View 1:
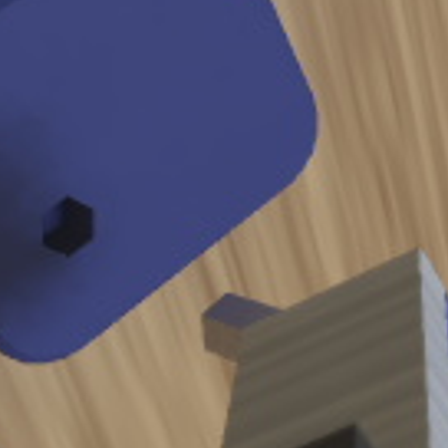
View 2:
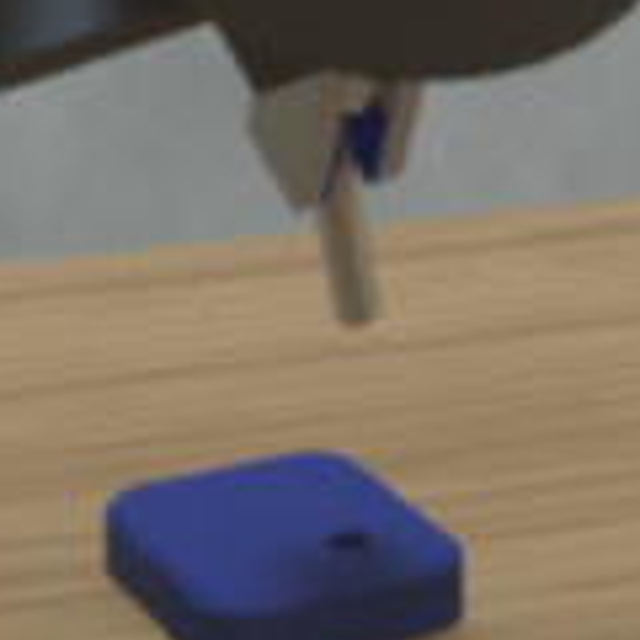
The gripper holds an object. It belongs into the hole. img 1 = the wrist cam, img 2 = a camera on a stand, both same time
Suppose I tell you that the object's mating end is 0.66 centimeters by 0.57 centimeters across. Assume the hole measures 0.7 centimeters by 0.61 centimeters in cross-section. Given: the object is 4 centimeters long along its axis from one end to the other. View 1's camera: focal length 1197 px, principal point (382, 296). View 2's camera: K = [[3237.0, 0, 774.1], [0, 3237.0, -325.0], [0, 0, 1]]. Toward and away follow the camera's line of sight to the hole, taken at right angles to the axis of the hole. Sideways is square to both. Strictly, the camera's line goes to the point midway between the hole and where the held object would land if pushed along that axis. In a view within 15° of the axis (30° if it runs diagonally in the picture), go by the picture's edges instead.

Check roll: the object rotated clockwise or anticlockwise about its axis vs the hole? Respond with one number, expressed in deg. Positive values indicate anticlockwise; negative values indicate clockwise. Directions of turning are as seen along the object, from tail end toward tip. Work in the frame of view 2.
2
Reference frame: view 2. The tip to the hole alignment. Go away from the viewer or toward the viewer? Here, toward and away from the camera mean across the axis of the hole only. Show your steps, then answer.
View 2: tip at (359, 320), hole at (347, 540)
View 1: tip at (228, 325), hole at (68, 226)
Let g be the gap along the axis, d the offset away from view 2's camera, and s the offset to the right in view 2
s ≈ 2.0 mm
In view 2 it looks 29.3 mm out along the axis: 0.92 g + 0.38 d = 29.3
In view 1 it looks 0.9 mm across the axis (down is positive): -0.64 d + 0.76 s = 0.9
Solving: g = 31.4 mm, d = 1.0 mm
Final answer: toward
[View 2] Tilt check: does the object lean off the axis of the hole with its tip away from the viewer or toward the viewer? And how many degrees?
5° away
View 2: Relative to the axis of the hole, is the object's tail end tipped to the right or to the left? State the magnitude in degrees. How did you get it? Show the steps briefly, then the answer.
Tip at (359, 320)
10 mm back along its center line: (346, 253)
If it were straight, that would be at (358, 249)
The difference has a component of 12.4 px to the left
At about 7.35 px/mm, that's 12.4 / 7.35 = 1.7 mm
Its tail end leans asin(1.7 / 10) = 10° that way, so its tip points to the right
Final answer: 10° left
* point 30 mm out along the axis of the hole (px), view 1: (210, 304)
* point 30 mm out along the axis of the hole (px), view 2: (345, 332)
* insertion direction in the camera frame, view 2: [-0.01, 0.99, 0.13]
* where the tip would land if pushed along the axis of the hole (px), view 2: (362, 537)
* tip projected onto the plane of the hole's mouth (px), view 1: (78, 241)
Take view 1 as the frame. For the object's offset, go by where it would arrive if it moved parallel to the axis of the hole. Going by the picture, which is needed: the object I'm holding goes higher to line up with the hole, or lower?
higher
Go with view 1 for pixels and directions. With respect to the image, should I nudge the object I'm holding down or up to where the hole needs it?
up
